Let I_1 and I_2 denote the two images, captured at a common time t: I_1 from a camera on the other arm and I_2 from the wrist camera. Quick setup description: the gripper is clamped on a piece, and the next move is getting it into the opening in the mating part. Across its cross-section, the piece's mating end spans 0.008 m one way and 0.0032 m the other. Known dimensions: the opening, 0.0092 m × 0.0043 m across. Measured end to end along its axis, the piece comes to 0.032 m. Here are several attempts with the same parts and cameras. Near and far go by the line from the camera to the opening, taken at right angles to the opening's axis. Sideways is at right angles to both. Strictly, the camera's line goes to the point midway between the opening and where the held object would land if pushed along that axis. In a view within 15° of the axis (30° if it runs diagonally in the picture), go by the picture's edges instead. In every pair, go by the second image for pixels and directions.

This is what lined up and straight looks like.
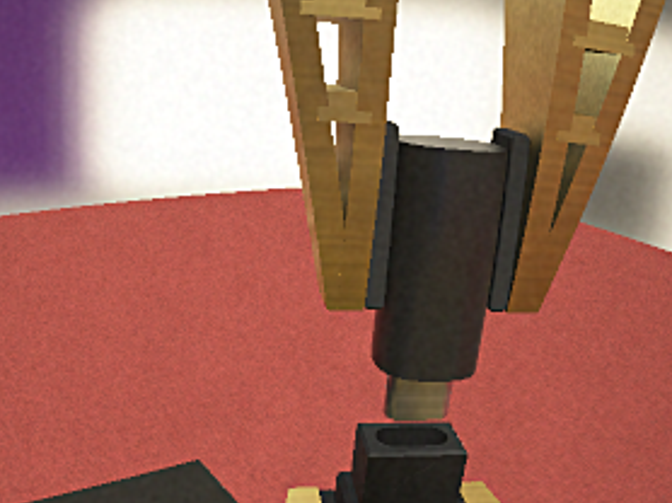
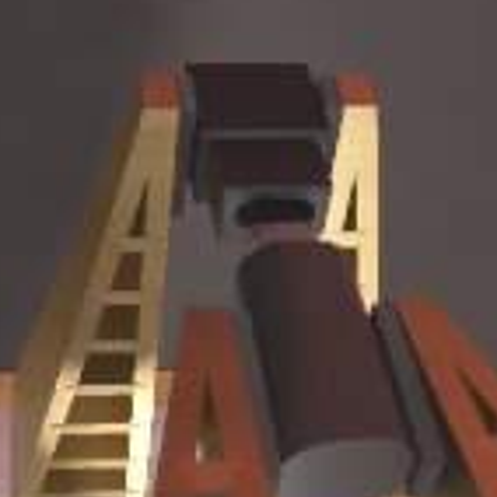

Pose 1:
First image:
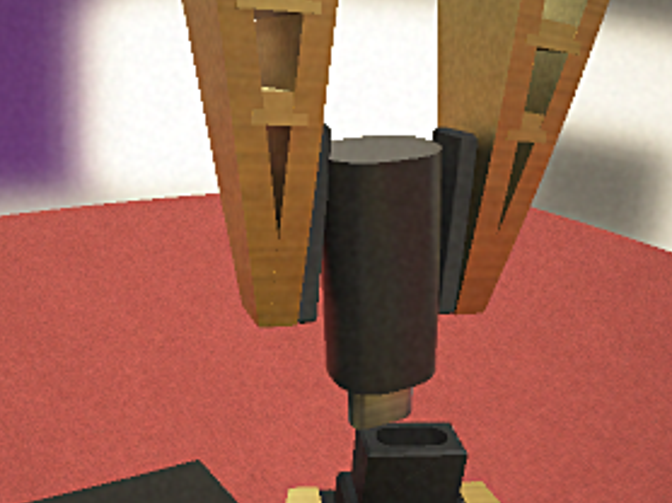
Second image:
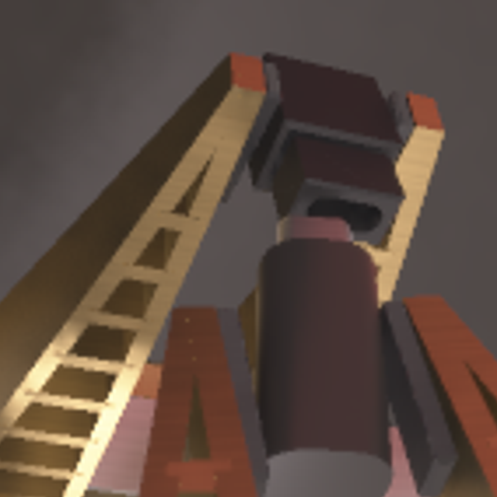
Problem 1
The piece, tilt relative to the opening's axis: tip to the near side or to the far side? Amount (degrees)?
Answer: 0 degrees
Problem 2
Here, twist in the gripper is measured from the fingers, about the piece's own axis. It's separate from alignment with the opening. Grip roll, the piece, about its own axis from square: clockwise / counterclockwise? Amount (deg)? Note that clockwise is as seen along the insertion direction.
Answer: 0 degrees
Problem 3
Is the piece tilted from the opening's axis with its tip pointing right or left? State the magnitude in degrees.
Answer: 9 degrees right

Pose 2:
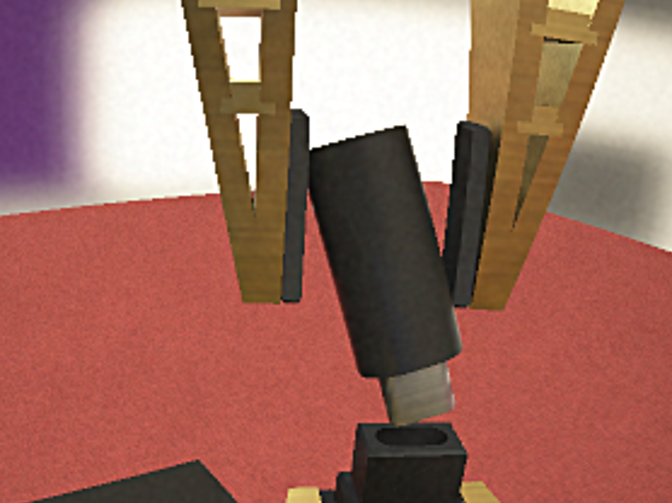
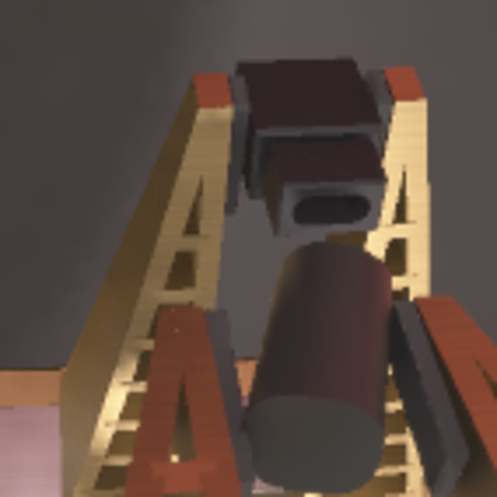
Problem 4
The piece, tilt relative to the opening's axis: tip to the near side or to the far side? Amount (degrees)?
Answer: 18 degrees to the far side
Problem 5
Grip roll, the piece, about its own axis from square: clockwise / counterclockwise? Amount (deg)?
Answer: 2 degrees clockwise
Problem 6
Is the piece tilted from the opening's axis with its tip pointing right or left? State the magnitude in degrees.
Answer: 12 degrees right

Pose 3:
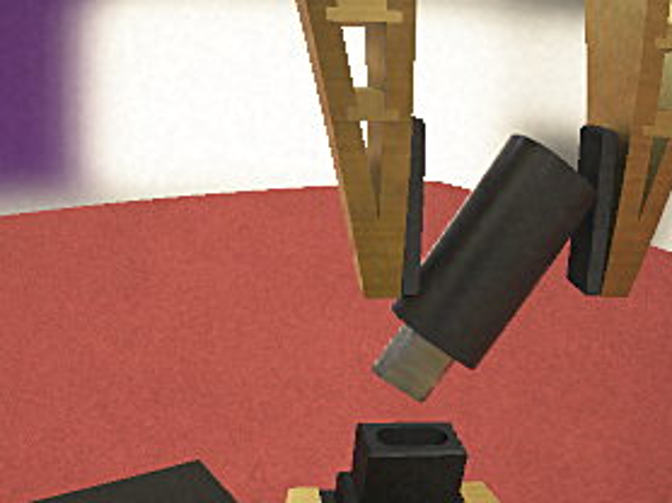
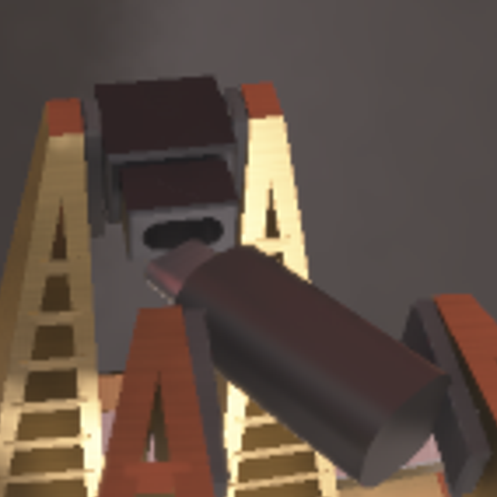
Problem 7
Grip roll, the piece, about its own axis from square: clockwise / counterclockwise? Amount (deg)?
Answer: 4 degrees counterclockwise
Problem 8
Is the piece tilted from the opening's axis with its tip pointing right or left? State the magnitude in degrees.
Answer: 32 degrees left

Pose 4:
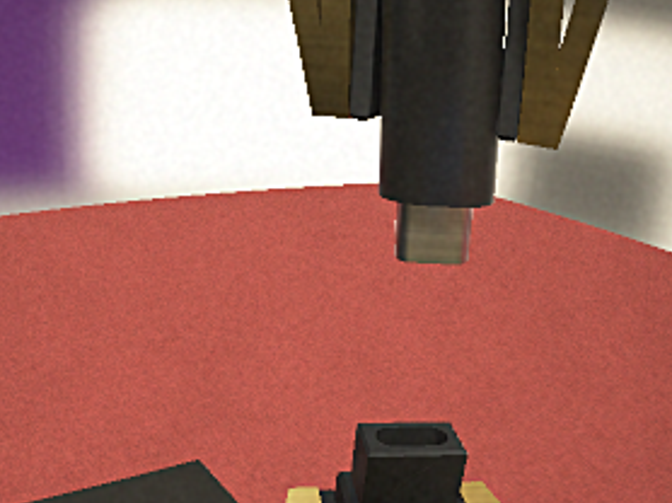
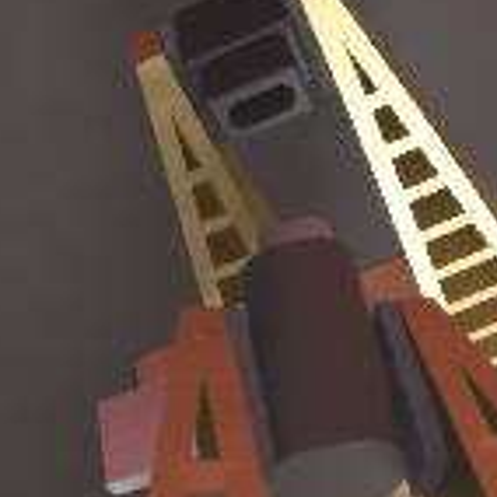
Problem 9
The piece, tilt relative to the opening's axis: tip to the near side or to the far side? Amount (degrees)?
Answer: 1 degree to the near side
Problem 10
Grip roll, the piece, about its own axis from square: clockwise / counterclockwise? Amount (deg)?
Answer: 16 degrees counterclockwise
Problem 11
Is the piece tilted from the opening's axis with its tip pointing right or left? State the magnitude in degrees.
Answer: 3 degrees right
